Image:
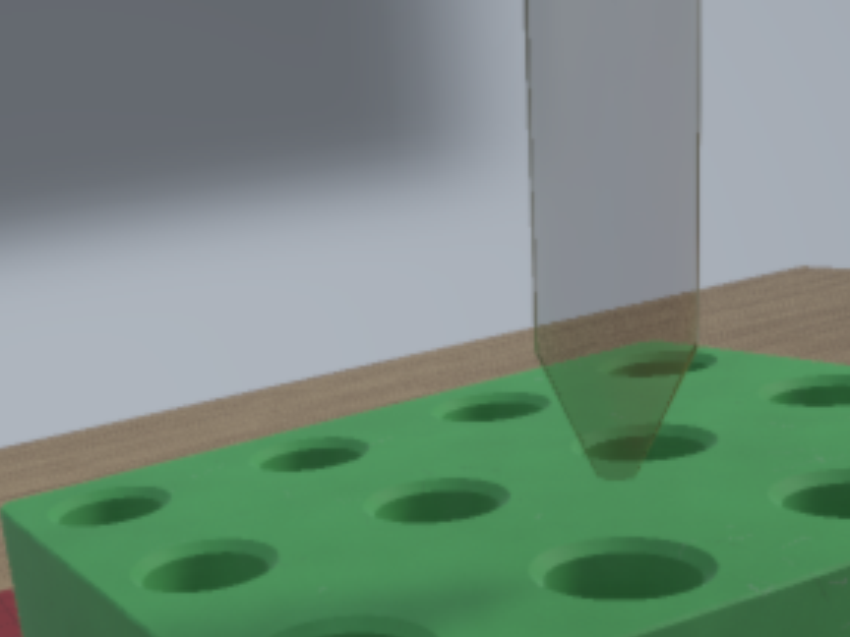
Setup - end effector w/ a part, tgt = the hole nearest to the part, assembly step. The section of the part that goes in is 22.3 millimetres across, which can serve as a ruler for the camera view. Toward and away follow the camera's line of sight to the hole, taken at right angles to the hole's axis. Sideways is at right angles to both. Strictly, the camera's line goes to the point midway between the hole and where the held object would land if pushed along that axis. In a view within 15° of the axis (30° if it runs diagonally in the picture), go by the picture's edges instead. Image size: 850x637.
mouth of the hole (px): (620, 566)
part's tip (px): (616, 474)
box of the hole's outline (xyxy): [541, 541, 702, 595]
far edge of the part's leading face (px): (615, 468)
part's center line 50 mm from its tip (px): (612, 140)
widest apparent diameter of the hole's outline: 161 px
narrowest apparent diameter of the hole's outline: 54 px
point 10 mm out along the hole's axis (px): (616, 505)
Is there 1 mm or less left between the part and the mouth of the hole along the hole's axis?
no
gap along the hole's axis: 15.0 mm
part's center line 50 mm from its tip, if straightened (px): (593, 141)
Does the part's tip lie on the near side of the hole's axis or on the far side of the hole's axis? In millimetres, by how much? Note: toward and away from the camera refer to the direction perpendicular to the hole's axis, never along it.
near side, 0.2 mm
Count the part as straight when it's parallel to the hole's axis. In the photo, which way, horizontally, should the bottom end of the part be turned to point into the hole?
Right
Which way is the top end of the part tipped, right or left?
It's tipped right.
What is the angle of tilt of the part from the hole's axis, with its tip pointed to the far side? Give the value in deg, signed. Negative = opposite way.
2
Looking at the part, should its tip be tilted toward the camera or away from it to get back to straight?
toward
